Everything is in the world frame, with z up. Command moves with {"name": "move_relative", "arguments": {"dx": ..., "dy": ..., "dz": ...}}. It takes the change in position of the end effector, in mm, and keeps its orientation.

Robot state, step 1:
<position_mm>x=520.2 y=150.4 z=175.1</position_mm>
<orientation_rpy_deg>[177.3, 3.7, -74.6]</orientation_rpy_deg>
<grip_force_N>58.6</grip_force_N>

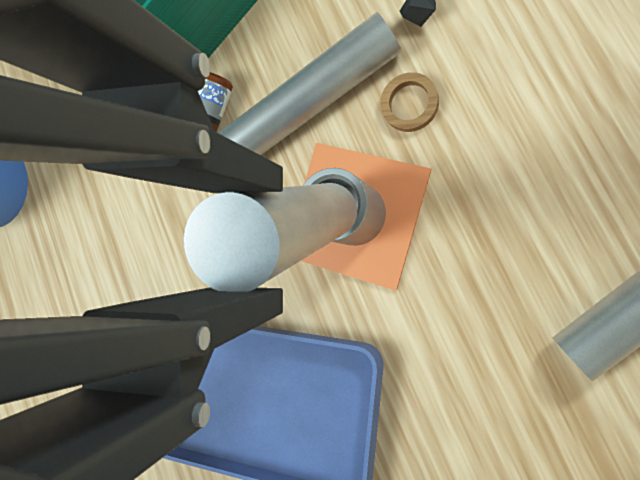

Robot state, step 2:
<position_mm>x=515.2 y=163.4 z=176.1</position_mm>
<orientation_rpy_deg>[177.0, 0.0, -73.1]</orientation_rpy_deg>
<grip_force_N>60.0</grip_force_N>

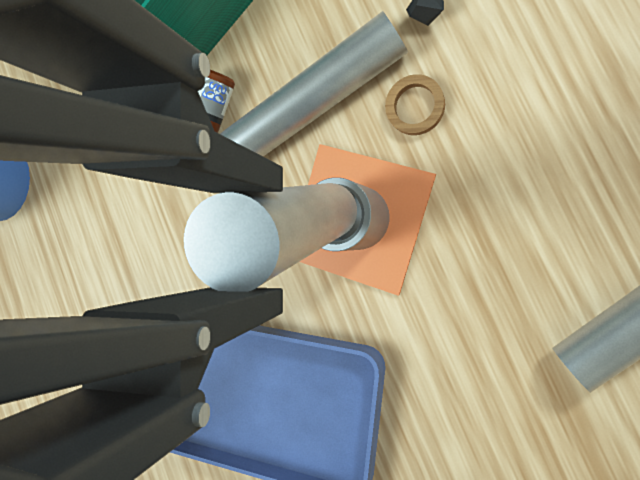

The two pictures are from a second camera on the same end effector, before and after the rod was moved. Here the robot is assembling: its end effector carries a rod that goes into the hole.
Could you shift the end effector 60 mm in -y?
{"name": "move_relative", "arguments": {"dx": 0.0, "dy": -60.0, "dz": 0.0}}
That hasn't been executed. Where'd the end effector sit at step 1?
x=520.2 y=150.4 z=175.1
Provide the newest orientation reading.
[177.0, 0.0, -73.1]
